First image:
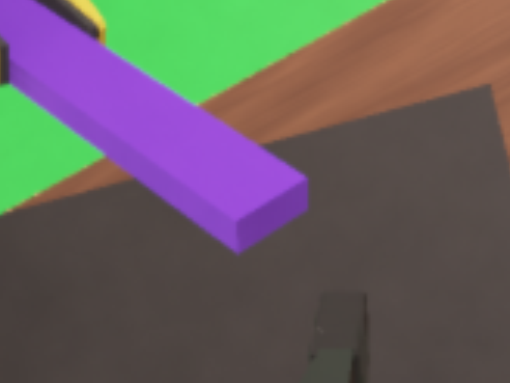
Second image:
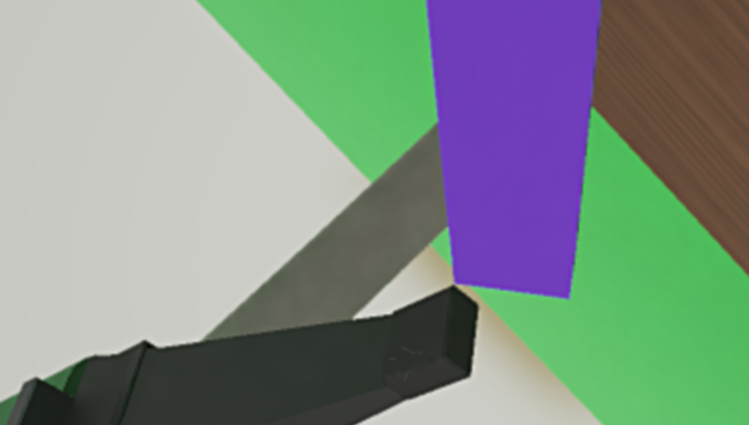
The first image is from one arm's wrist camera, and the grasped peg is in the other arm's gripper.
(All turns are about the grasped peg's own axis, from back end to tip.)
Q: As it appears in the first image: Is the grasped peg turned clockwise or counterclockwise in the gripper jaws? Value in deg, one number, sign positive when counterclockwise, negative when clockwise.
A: +9
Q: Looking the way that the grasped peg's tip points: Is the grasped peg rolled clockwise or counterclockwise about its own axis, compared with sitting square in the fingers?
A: clockwise
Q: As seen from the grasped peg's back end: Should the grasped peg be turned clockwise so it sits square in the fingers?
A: no
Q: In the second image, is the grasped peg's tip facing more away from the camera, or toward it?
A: away
